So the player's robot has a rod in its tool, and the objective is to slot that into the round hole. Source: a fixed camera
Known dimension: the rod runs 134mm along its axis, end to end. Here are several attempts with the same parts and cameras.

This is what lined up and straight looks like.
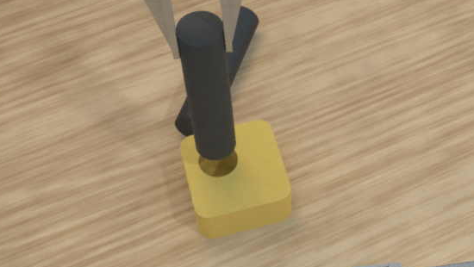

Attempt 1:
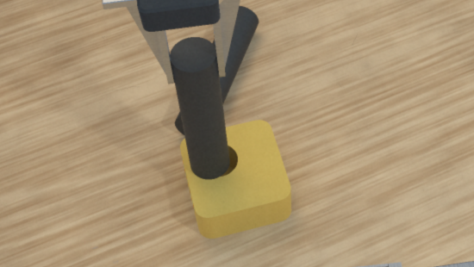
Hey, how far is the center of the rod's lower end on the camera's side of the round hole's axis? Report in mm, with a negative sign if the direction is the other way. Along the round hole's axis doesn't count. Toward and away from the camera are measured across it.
1.4
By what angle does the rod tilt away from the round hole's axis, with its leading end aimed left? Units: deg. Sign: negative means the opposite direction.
0
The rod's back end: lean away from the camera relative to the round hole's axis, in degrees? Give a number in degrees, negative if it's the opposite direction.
0
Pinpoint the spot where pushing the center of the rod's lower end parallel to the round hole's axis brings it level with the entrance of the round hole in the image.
(210, 162)

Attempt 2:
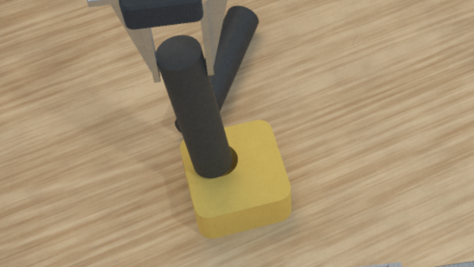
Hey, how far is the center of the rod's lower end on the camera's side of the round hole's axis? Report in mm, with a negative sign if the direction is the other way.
3.8
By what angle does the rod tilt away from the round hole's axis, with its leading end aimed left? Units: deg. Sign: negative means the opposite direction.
-5
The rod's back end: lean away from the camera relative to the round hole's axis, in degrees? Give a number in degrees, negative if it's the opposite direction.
1
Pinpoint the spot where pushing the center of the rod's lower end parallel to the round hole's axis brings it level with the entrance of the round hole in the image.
(213, 164)

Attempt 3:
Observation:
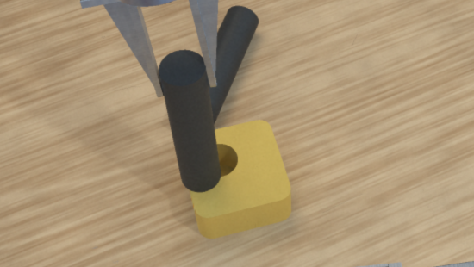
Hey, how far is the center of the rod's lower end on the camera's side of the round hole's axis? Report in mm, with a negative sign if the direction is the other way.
11.5
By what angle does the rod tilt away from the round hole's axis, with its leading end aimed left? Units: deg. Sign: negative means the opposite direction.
0
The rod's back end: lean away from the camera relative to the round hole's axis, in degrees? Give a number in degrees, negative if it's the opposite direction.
0
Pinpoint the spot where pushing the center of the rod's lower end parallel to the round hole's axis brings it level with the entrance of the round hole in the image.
(201, 175)

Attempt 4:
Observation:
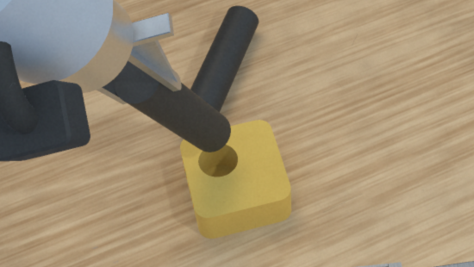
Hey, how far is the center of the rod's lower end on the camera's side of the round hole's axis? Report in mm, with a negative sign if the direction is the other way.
-3.0
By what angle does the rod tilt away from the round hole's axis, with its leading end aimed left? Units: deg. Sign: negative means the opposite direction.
-18
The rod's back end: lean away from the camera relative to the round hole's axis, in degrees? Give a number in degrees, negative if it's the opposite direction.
-17
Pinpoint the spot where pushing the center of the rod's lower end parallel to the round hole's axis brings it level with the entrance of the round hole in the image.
(215, 157)

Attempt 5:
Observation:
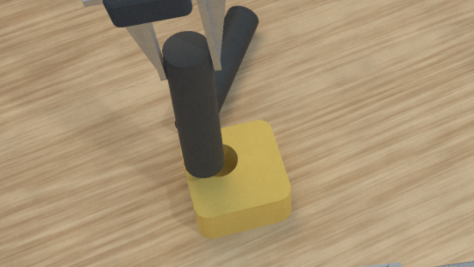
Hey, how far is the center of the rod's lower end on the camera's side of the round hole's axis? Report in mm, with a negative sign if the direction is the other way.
10.0
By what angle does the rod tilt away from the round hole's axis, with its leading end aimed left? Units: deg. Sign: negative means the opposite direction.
0
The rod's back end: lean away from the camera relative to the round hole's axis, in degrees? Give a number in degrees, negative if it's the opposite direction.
0
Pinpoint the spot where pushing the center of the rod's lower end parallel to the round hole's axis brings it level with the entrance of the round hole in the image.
(206, 172)

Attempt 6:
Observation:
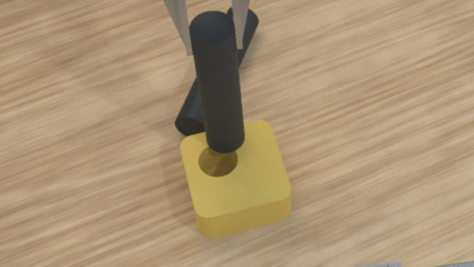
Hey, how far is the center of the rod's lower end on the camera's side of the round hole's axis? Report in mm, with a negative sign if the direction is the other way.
-21.2
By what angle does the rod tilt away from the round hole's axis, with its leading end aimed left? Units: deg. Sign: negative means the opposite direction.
0
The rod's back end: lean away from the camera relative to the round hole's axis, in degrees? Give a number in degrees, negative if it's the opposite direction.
0
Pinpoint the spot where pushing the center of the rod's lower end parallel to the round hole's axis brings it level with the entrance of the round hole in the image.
(225, 137)

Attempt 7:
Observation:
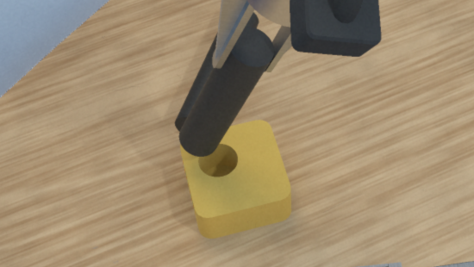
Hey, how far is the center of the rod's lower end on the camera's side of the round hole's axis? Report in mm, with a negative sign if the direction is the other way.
-6.5
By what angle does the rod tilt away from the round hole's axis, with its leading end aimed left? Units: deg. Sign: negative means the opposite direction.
20
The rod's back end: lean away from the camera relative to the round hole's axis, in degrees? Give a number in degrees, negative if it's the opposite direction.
-10
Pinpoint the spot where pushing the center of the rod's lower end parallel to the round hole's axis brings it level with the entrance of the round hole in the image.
(201, 155)
